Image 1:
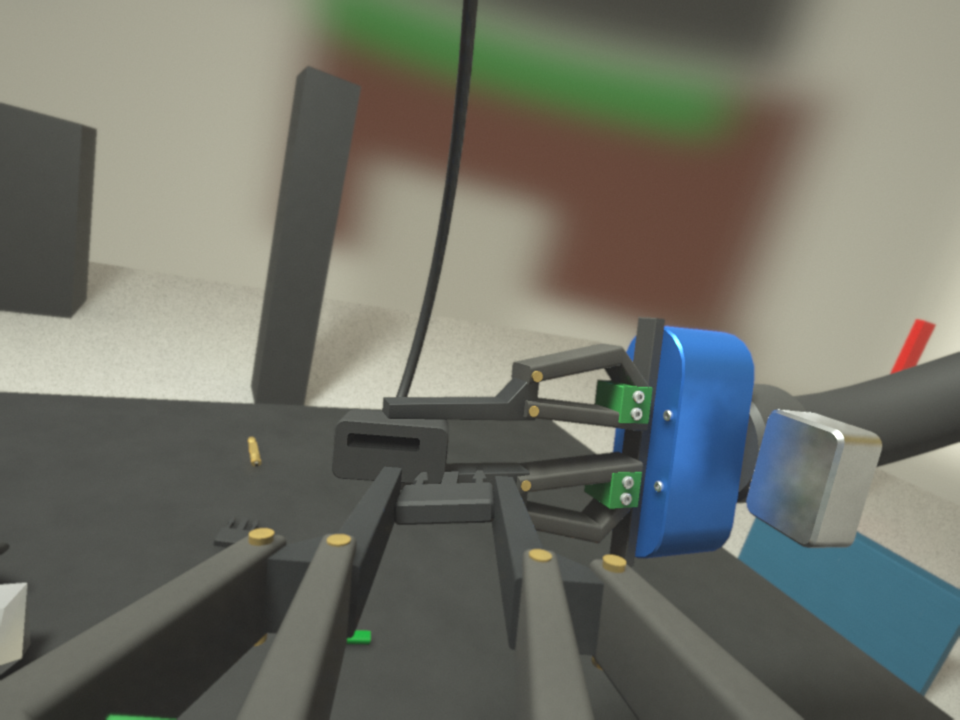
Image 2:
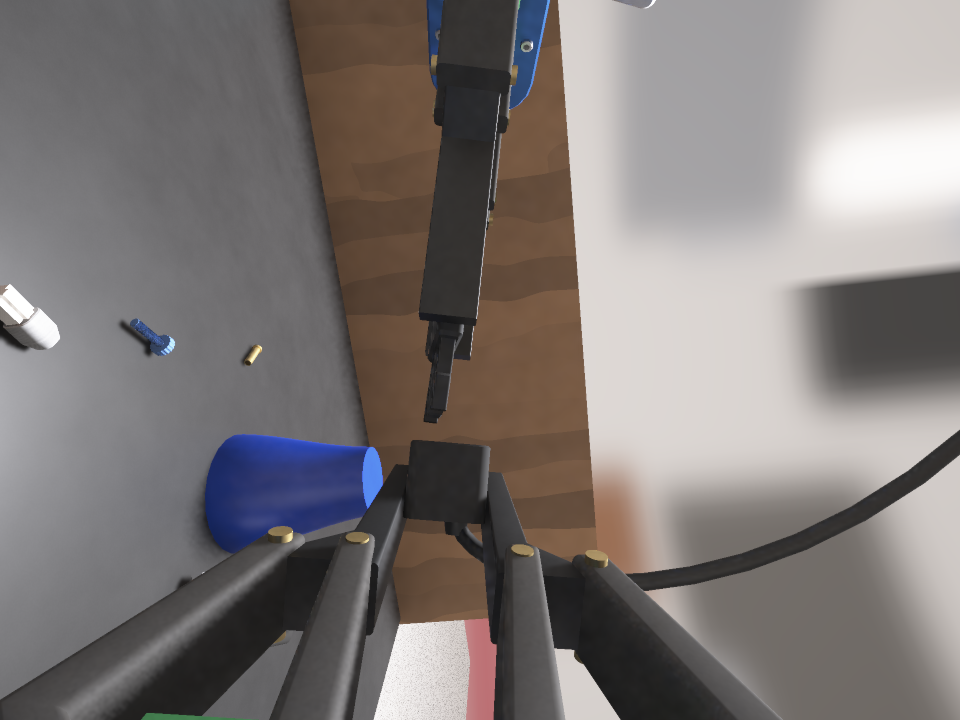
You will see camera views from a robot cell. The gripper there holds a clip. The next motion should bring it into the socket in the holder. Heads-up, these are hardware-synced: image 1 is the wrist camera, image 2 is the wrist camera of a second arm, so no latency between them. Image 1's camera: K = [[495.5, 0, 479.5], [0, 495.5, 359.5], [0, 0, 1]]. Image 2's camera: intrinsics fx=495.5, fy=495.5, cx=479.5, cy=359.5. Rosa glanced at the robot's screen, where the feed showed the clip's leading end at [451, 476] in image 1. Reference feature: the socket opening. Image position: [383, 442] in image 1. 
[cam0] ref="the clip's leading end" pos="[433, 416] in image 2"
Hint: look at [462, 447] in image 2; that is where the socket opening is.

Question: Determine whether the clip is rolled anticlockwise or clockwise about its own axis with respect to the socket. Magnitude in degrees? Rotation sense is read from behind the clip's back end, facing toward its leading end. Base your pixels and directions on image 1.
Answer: Anticlockwise, 7°
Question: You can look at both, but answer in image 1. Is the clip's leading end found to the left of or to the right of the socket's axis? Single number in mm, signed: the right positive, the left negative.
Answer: 27
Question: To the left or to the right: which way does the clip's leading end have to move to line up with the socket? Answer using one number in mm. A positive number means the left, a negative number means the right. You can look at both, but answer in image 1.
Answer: 27
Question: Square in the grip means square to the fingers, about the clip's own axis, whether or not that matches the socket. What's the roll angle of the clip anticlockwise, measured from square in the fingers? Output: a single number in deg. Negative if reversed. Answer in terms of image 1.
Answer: 7
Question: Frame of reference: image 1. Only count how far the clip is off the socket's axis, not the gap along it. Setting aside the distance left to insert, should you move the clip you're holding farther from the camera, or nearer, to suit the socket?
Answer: Nearer
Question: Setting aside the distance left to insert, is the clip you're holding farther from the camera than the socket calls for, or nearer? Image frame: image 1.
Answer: Farther
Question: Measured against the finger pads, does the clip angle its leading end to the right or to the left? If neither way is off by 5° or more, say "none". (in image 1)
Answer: none
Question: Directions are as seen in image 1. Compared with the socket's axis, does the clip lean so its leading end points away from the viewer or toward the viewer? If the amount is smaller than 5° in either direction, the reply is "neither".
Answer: neither
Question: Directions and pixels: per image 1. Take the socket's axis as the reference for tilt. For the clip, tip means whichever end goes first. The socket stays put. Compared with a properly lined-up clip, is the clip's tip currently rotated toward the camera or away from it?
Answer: The tip is rotated 2° away from the camera.
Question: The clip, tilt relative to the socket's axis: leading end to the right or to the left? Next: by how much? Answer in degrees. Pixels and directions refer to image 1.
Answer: Right, 5°
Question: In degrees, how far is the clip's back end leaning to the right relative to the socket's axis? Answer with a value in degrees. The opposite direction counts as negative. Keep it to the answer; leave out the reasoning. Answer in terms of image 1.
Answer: -5
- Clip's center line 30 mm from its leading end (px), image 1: [445, 504]
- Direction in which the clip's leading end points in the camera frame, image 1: [0.01, -0.05, 1.00]
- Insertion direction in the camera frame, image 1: [-0.07, -0.09, 0.99]
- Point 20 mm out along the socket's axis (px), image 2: [467, 387]
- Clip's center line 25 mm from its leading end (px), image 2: [445, 332]
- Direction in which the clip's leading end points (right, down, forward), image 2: [-0.11, 0.95, -0.30]
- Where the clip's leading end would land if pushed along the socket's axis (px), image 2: [431, 440]
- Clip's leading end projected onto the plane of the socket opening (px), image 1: [451, 471]
